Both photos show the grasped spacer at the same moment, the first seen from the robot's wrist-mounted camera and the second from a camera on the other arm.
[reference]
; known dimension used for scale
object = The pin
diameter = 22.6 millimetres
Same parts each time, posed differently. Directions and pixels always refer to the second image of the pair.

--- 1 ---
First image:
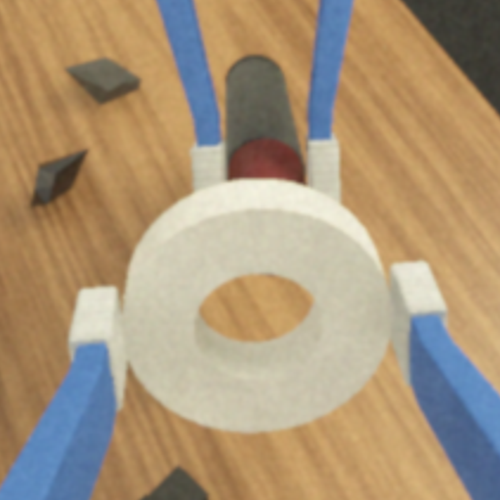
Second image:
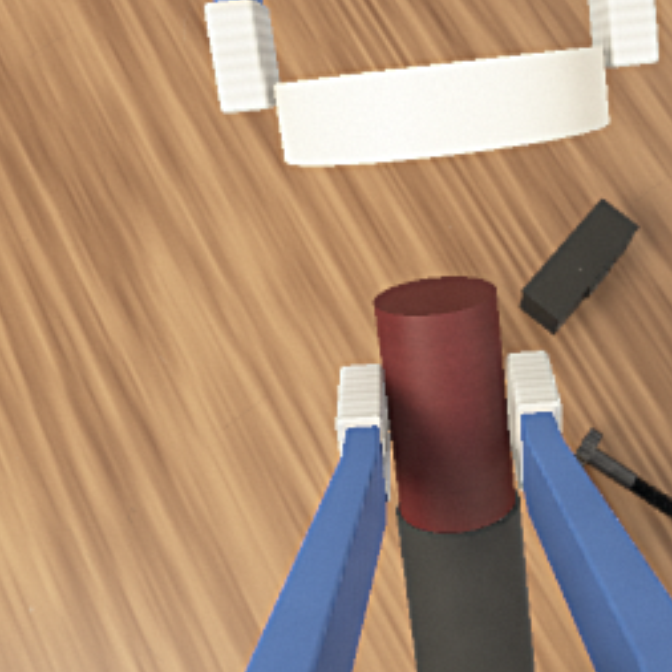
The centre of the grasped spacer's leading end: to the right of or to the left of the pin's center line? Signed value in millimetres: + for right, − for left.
5.1

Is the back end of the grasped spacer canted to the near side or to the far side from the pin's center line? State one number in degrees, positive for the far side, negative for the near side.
4

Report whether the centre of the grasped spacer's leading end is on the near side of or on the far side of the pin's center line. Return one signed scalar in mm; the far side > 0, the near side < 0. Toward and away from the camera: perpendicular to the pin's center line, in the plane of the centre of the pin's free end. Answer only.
0.9

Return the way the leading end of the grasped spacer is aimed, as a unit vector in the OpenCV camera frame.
[0.11, 0.97, 0.21]

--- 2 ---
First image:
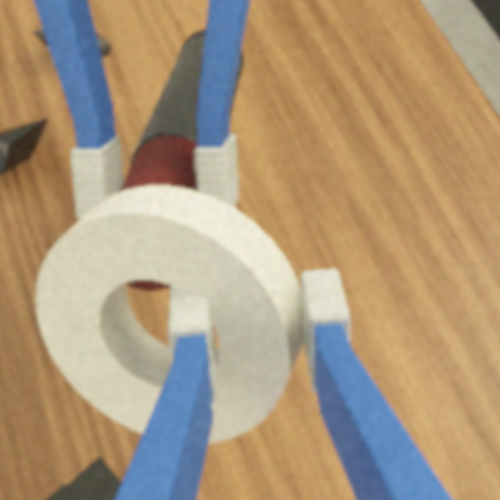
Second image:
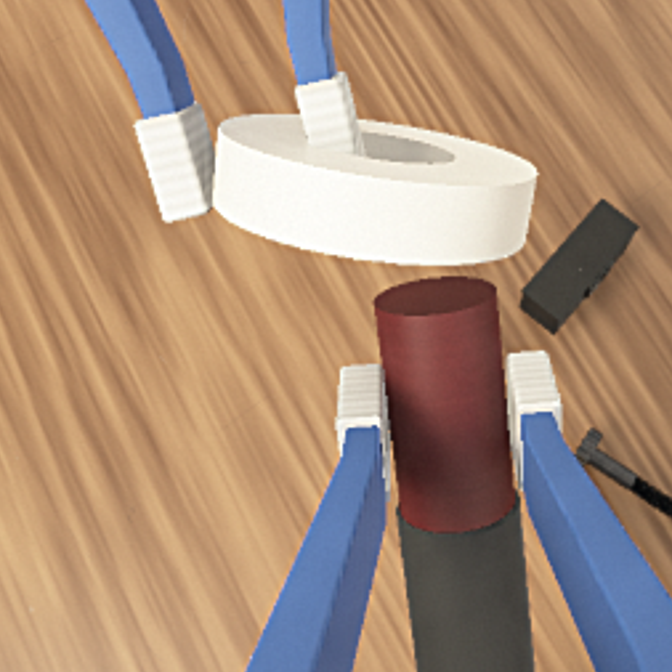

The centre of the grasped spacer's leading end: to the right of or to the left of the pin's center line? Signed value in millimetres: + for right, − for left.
-9.7

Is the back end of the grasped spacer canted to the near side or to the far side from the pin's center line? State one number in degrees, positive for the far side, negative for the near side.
-2

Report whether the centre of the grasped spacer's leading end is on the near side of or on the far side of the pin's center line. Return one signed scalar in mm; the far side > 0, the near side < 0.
5.2

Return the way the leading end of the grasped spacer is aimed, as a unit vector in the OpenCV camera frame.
[-0.16, 0.95, 0.28]

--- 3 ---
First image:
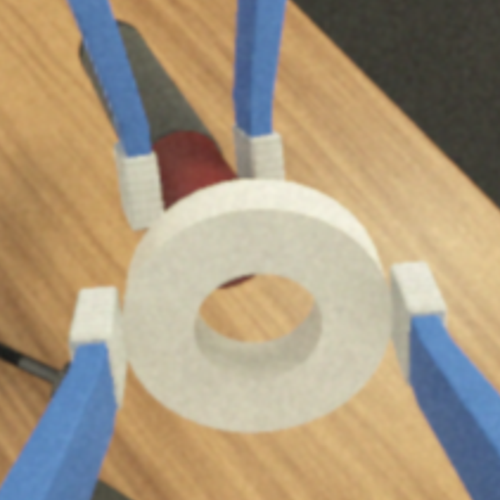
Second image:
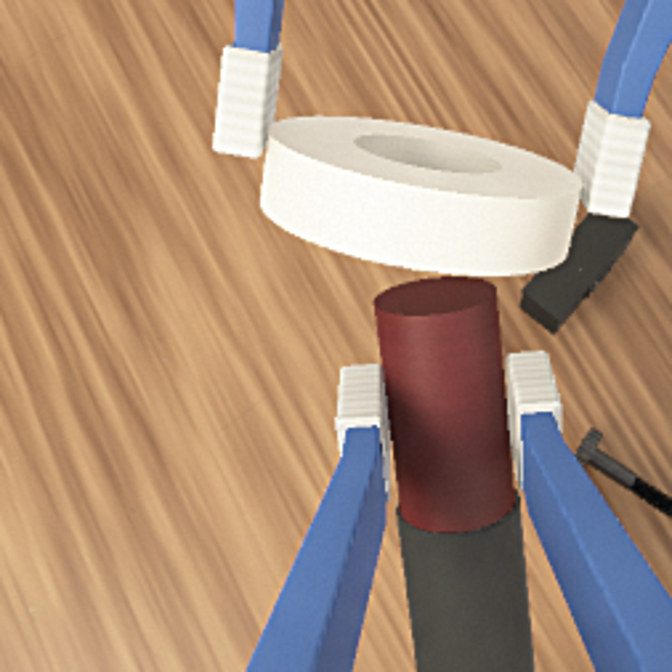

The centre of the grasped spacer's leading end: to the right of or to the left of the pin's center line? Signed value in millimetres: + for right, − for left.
-2.0

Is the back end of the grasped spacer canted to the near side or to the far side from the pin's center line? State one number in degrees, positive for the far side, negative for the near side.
-2

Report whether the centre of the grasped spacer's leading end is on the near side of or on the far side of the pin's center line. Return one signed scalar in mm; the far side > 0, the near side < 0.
5.0

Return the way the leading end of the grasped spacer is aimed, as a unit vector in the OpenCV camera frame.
[-0.18, 0.94, 0.29]

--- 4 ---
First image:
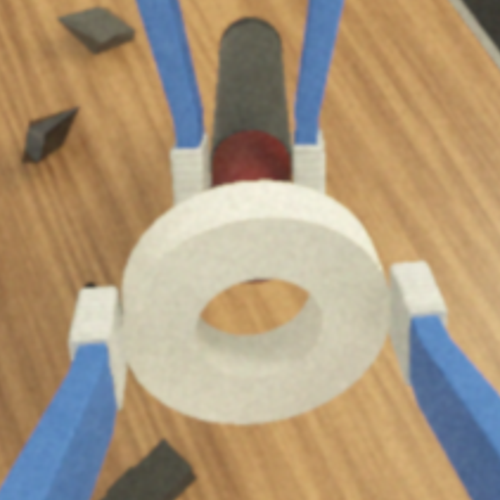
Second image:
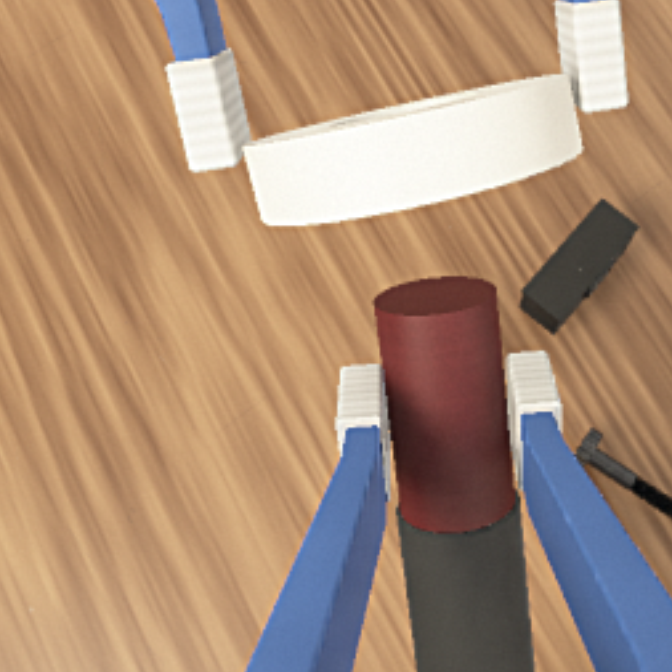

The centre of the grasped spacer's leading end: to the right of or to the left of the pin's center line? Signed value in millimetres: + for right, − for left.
0.0

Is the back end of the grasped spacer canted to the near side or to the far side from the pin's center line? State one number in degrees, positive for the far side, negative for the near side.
4

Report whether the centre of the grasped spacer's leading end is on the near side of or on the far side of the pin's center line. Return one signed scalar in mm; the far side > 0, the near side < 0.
-1.9

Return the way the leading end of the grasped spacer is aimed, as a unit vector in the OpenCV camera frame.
[0.21, 0.95, 0.21]

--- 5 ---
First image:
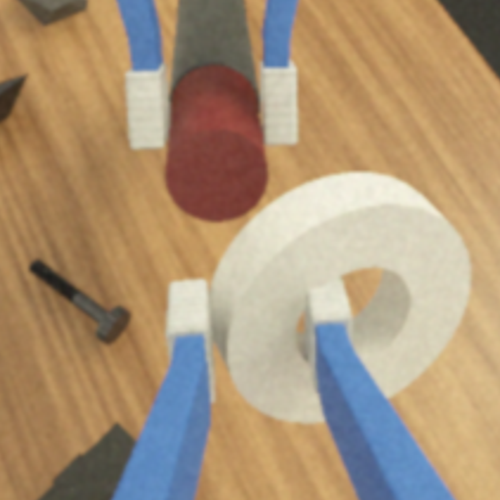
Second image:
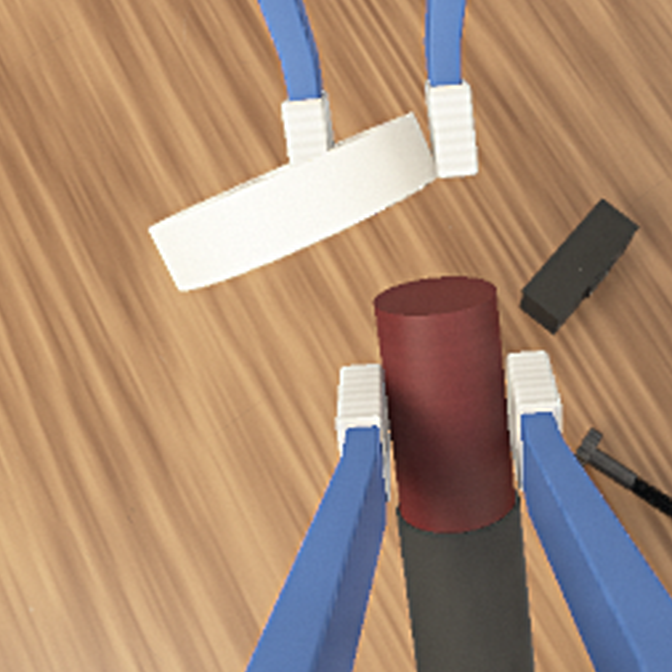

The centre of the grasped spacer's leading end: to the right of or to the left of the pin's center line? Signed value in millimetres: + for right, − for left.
-21.8

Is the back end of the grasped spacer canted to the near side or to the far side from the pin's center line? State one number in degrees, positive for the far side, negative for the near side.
6

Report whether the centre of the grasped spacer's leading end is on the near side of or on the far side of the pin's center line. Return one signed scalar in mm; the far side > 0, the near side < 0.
24.8

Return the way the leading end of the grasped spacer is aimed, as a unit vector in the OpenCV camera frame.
[0.39, 0.90, 0.20]
